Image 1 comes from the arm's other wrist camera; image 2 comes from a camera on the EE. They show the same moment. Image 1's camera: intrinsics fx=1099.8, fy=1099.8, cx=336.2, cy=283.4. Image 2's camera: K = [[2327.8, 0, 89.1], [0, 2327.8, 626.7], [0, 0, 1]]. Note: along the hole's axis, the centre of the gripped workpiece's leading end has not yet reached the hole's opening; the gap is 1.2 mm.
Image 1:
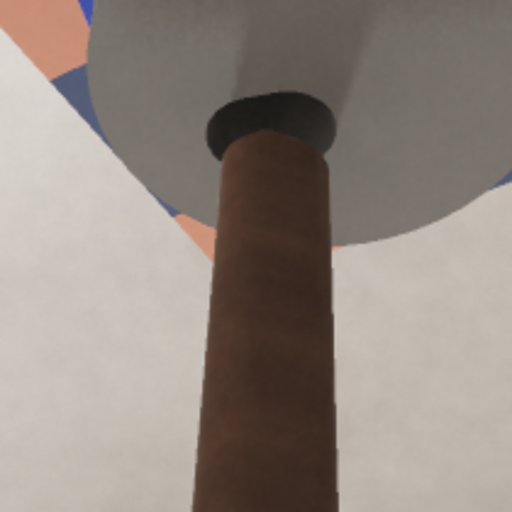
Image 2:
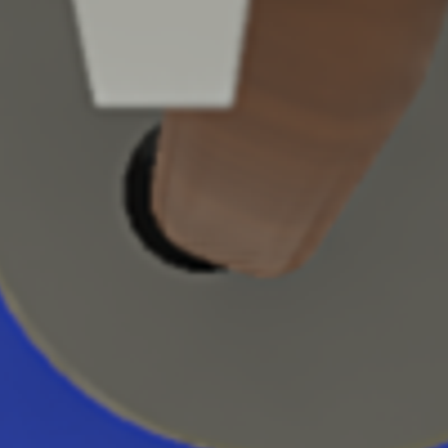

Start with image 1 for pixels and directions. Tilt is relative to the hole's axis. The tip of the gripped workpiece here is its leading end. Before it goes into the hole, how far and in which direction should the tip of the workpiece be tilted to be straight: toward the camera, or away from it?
5° toward the camera
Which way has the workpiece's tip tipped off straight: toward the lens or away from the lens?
Away from the lens, by 5°.
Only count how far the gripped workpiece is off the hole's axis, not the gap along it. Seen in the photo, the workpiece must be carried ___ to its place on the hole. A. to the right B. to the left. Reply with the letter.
B
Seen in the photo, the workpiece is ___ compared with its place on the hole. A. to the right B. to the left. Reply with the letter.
A
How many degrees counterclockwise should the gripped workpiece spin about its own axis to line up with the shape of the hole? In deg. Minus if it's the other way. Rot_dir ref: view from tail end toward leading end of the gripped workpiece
31
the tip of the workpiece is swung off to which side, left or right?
right
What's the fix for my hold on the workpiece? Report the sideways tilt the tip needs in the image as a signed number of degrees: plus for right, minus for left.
-2°
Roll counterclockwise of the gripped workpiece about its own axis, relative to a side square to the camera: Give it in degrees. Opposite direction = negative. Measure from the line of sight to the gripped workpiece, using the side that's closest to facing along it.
-17
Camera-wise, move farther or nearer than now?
Nearer
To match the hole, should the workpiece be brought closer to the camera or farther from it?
Closer
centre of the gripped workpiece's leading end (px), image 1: (276, 151)
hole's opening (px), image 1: (271, 133)
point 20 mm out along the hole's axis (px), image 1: (274, 240)
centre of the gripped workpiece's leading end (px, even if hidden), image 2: (236, 213)
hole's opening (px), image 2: (229, 187)
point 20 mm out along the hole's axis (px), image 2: (254, 163)
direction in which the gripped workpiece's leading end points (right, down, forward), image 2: [0.00, -0.01, 1.00]
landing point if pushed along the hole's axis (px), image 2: (235, 214)
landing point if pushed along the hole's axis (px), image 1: (276, 145)
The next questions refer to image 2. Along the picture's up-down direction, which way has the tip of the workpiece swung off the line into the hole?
Downward
